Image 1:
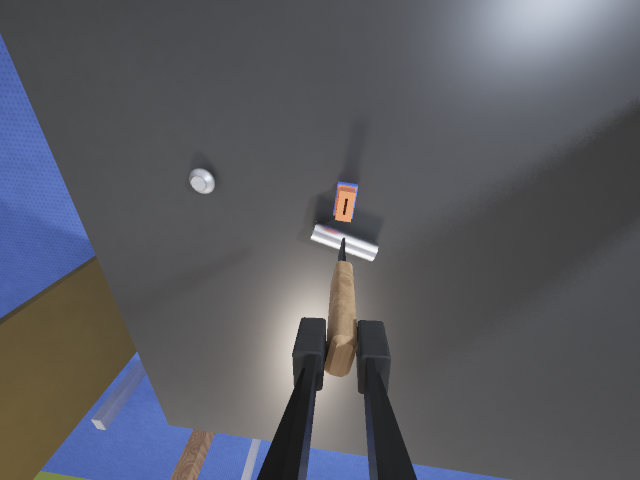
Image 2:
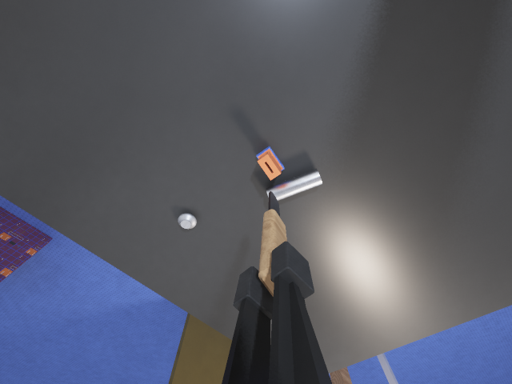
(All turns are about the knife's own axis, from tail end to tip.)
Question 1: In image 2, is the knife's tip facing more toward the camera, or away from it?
away

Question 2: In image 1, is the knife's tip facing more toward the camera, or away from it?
away

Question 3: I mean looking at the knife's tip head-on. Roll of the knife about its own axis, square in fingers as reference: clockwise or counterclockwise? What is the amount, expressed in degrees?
12° counterclockwise

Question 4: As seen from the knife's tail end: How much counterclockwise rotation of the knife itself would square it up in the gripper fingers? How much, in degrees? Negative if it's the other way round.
+12

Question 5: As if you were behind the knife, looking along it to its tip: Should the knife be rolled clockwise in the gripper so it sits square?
no

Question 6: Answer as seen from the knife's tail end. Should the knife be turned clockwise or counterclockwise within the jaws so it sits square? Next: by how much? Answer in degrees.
12° counterclockwise
